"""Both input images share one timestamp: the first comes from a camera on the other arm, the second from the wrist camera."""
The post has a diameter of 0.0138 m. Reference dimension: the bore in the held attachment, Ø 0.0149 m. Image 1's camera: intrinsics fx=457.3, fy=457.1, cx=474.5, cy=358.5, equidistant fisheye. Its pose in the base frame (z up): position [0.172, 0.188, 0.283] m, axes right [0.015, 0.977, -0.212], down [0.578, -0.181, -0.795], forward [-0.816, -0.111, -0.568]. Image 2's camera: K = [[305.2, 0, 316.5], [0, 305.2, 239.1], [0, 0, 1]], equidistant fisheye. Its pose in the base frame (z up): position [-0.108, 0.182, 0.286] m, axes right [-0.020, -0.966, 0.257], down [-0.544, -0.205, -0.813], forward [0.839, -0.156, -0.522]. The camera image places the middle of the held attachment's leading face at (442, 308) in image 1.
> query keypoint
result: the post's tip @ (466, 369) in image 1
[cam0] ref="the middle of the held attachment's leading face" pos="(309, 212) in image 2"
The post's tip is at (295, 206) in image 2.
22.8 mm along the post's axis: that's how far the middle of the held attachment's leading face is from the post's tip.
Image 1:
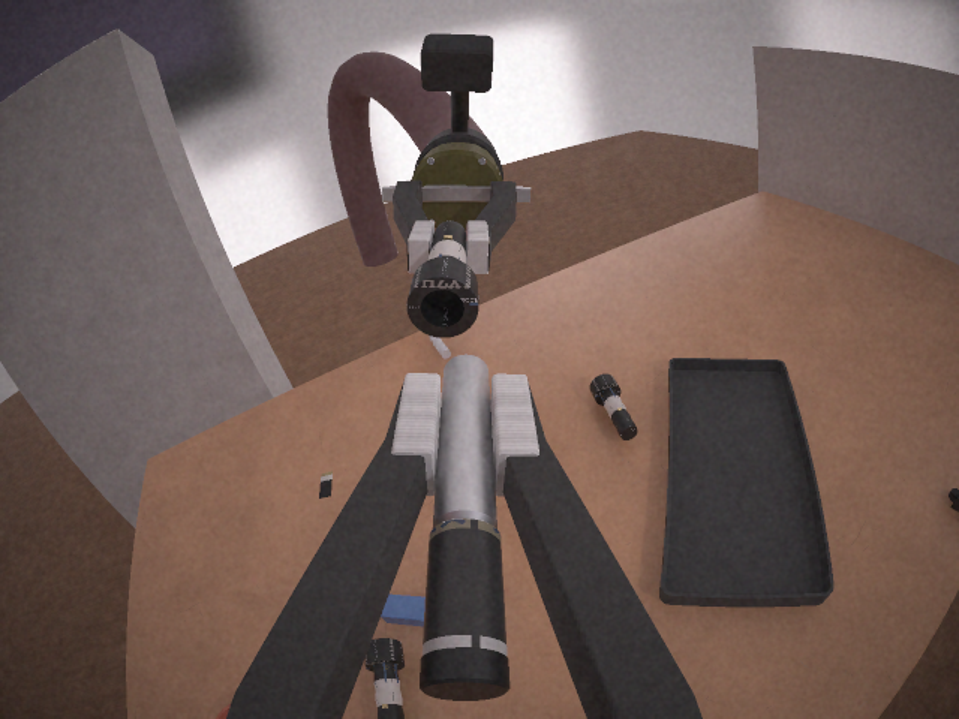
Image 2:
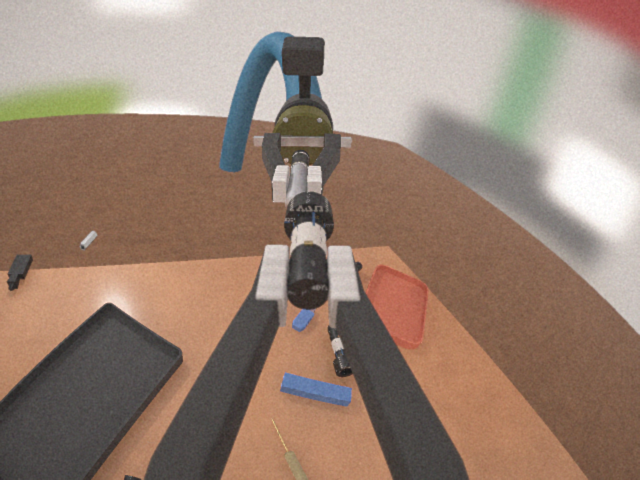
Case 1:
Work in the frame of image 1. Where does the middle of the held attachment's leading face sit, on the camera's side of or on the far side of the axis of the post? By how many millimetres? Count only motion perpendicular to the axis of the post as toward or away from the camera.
8.4 mm to the camera's side
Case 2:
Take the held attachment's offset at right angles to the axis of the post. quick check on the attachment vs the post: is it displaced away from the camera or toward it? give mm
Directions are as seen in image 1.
toward the camera, 8.4 mm
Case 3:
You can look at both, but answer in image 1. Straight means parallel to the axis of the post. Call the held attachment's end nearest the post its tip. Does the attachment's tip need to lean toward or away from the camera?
It needs to lean toward the camera.
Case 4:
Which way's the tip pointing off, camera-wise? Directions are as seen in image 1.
Away from the camera.
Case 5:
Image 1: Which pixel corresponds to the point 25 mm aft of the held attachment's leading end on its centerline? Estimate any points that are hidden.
(445, 275)
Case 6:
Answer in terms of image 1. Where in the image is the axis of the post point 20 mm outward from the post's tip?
(466, 335)
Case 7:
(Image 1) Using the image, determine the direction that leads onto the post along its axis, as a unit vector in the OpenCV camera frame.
[0.01, 0.56, -0.83]
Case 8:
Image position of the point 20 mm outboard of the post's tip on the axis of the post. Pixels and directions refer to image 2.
(294, 223)
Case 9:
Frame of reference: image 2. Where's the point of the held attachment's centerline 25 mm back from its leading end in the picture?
(308, 235)
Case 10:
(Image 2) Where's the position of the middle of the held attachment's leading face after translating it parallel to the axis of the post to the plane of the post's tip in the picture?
(309, 194)
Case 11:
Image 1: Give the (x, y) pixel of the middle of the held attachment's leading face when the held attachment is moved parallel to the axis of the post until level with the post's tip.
(438, 344)
